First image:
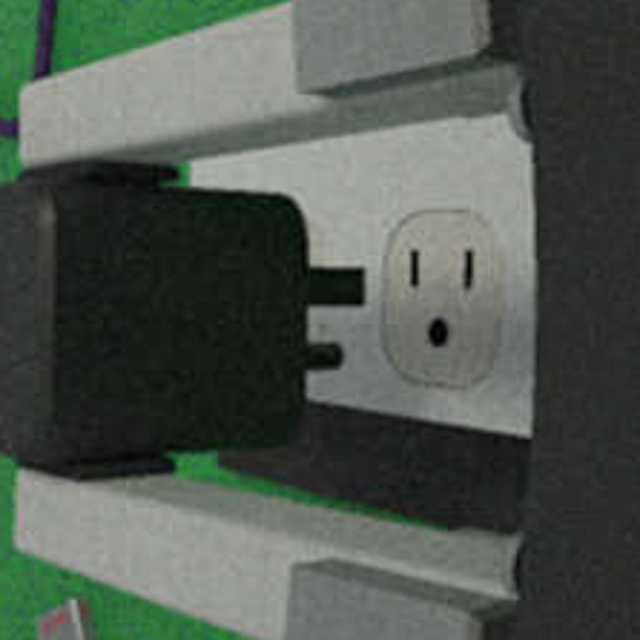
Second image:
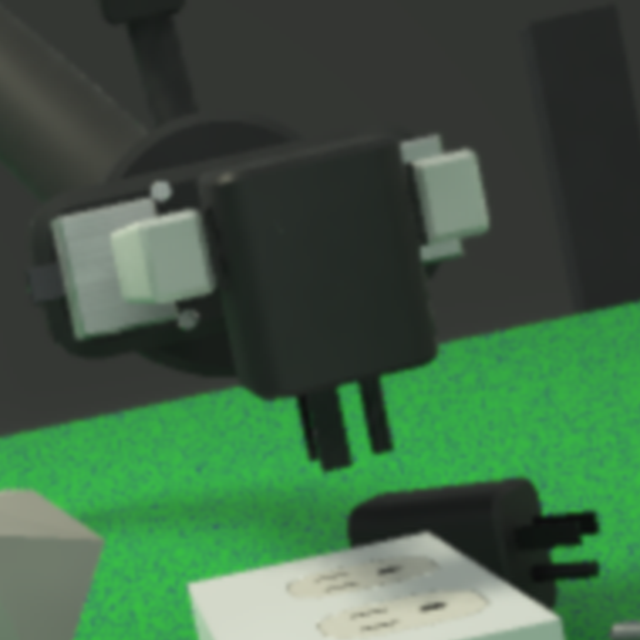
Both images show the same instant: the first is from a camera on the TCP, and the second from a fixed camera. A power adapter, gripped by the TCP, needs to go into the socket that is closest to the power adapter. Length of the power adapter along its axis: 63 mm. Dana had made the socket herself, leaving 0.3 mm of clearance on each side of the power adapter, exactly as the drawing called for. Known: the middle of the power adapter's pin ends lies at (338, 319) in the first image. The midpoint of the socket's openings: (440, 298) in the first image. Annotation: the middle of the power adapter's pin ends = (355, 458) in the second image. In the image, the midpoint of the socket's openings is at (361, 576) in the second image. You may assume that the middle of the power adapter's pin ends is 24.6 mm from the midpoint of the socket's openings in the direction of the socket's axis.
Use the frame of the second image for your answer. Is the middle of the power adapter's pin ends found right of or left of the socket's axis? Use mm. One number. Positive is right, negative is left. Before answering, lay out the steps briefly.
Tip at (355, 458), socket at (361, 576)
Gap along the axis ≈ 24.6 mm
Pushed straight in, it lands at (378, 574)
Its miss has a component of 17.9 px right
Scale that way ≈ 4.93 px/mm
Offset = 17.9 / 4.93 = 3.6 mm
So: 3.6

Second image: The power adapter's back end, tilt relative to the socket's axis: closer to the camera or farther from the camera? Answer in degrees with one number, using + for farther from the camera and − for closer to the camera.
-5

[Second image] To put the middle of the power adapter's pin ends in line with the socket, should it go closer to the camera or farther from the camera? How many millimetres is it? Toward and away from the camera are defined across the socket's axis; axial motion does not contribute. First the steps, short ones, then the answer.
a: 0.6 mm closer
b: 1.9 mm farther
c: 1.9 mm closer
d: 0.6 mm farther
The second image: tip at (355, 458), socket at (361, 576)
The first image: tip at (338, 319), socket at (440, 298)
Let g be the gap along the axis, d the offset away from the second image's camera, and s the offset to the right in the second image
s ≈ 3.6 mm
In the second image it looks 23.8 mm out along the axis: 0.98 g + 0.19 d = 23.8
In the first image it looks 17.3 mm out along the axis: 0.62 g - 0.77 d + 0.15 s = 17.3
Solving: g = 24.7 mm, d = -1.9 mm
So: b

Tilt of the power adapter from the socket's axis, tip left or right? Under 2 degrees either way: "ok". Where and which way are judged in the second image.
ok
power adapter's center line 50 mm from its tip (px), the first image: (76, 319)
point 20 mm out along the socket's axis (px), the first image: (367, 299)
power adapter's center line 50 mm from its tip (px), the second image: (307, 218)
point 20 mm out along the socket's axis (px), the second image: (341, 482)
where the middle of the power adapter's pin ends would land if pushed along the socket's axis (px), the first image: (429, 317)

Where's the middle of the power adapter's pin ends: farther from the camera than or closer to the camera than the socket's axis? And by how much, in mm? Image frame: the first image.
farther, 2.6 mm

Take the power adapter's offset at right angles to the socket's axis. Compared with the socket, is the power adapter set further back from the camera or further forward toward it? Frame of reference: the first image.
Further back

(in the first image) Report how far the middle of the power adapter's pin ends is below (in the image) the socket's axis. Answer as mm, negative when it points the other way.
3.2

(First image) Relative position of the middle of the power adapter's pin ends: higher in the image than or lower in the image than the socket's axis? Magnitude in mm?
lower, 3.2 mm
